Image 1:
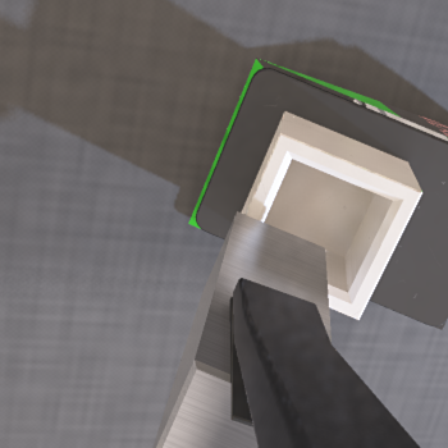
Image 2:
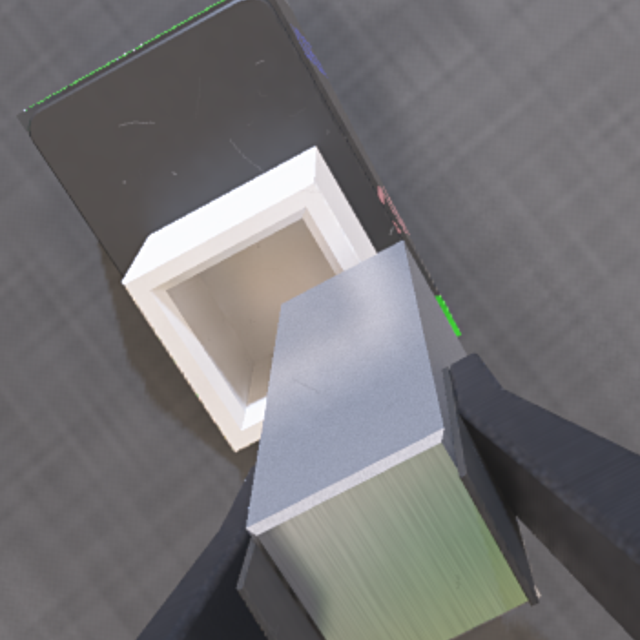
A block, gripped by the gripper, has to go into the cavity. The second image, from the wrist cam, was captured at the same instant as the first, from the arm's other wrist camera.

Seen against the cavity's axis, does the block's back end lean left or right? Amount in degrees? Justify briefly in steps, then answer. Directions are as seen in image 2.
Tip at [374, 327]
50 mm back along its center line: [386, 449]
If it were straight, that would be at [389, 452]
The difference has a component of 3.3 px left
At about 6.75 px/mm, that's 3.3 / 6.75 = 0.5 mm
Its back end leans asin(0.5 / 50) = 1° that way, so its tip points right
Answer: Left, 1°
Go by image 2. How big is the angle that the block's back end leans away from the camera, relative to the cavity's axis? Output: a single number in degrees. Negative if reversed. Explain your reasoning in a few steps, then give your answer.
Tip at [374, 327]
50 mm back along its center line: [386, 449]
If it were straight, that would be at [389, 452]
The difference has a component of 2.4 px towards the camera
At about 6.06 px/mm, that's 2.4 / 6.06 = 0.4 mm
Its back end leans asin(0.4 / 50) = 0° that way
Answer: 0
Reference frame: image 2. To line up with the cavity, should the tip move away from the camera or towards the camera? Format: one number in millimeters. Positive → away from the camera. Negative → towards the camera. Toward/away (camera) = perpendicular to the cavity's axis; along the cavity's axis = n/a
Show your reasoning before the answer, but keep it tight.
Image 2: tip at [374, 327], cavity at [272, 322]
Image 1: tip at [263, 268], cavity at [320, 229]
Let g be the gap along the axis, d the offset away from image 2's camera, and s the offset to the right in image 2
s ≈ 19.8 mm
In image 2 it looks -1.6 mm out along the axis: 0.37 g + 0.92 d - 0.13 s = -1.6
In image 1 it looks 11.0 mm out along the axis: 0.35 g - 0.76 d + 0.55 s = 11.0
Solving: g = 1.4 mm, d = 0.5 mm
Answer: -0.5
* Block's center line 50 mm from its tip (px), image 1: [249, 363]
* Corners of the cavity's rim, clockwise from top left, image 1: [291, 160], [393, 202], [348, 295], [250, 254]
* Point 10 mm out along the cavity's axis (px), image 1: [320, 242]
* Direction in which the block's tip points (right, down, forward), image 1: [0.10, -0.23, 0.97]
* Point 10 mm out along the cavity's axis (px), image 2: [269, 341]
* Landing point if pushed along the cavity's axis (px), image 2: [374, 324]
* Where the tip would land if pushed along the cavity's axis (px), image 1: [263, 266]
